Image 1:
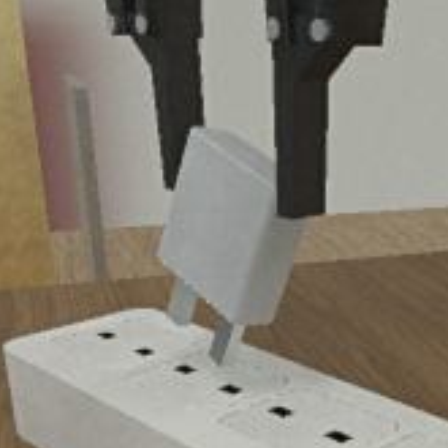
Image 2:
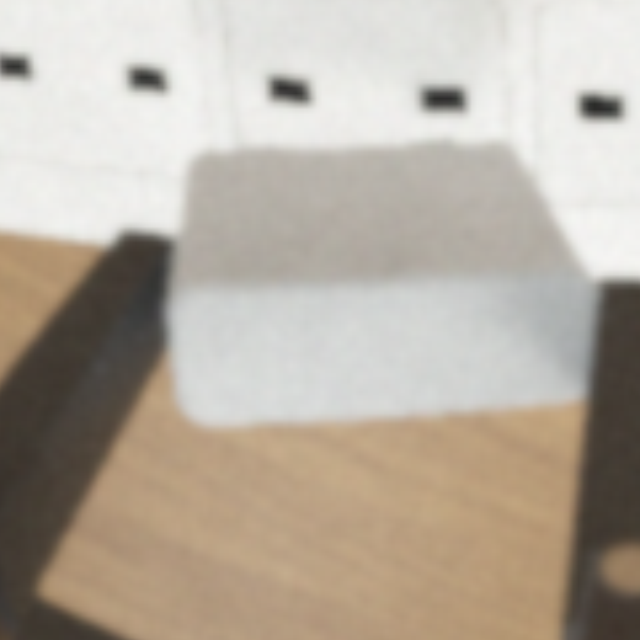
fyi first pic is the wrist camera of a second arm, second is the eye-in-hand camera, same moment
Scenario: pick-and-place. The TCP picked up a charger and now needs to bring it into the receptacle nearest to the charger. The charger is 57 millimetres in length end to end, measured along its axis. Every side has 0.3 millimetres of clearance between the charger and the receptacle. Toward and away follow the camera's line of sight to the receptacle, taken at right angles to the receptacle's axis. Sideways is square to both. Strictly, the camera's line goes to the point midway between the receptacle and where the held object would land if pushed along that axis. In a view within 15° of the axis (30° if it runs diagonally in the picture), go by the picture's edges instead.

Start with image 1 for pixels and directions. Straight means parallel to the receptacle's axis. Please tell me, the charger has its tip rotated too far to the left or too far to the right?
Too far to the left.
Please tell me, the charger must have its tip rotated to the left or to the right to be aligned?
To the right.
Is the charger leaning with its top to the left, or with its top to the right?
Top to the right
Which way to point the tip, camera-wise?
Toward the camera.
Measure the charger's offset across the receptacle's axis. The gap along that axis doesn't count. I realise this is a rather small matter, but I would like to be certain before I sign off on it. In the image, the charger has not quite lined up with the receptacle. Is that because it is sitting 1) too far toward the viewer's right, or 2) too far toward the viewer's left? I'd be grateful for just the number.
2
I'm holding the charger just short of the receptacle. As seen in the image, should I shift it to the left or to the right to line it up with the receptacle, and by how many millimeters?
To the right, 2 mm
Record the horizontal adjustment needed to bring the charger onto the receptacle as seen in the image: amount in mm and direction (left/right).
2 mm right
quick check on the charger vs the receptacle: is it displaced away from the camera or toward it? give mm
toward the camera, 1 mm
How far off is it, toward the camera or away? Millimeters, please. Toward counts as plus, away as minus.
+1 mm
